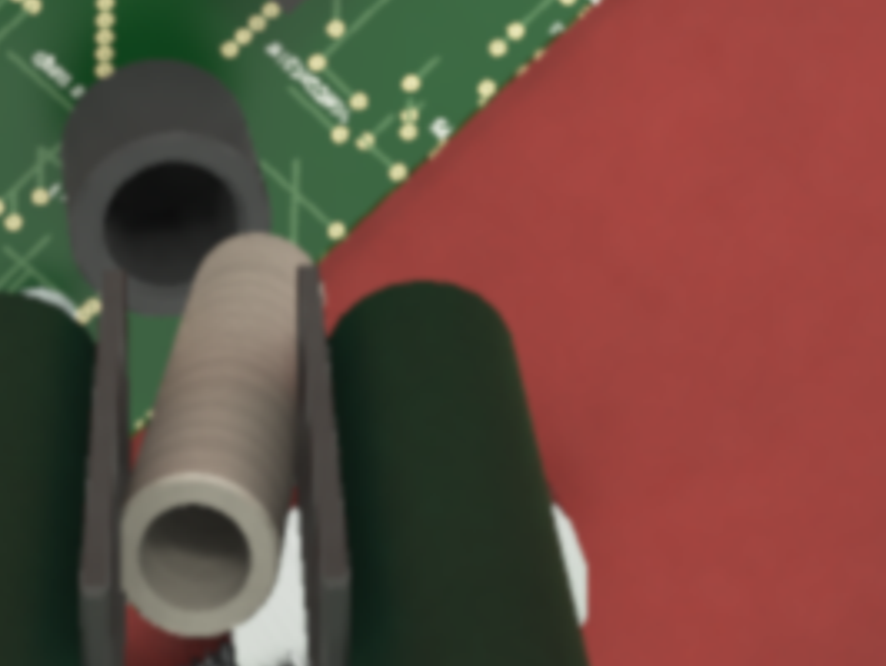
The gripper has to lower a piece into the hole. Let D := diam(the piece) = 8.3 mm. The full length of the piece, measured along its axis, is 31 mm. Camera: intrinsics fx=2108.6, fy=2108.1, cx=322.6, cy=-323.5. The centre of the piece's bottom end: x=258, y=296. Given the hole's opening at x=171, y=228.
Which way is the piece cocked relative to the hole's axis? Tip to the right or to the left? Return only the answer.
Right
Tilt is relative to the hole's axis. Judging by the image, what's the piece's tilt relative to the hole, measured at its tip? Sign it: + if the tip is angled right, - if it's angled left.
12°
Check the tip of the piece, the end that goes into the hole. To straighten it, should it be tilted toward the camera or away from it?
Toward the camera
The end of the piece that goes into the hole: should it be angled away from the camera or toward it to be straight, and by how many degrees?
Toward the camera, 10°
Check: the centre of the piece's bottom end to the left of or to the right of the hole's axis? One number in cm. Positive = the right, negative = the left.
0.44
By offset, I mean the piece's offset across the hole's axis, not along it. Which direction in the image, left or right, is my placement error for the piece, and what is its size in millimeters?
Right, 4.4 mm
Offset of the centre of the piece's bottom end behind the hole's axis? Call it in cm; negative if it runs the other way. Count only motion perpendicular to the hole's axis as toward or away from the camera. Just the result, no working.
0.09
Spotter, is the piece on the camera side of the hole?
No
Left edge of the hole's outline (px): x=104, y=246
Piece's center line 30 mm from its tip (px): x=198, y=543
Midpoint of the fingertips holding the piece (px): x=212, y=378
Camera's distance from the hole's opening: 14.6 cm
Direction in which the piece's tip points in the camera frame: [0.07, -0.11, 0.99]
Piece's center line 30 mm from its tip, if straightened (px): x=343, y=612
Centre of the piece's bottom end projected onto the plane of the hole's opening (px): x=238, y=223
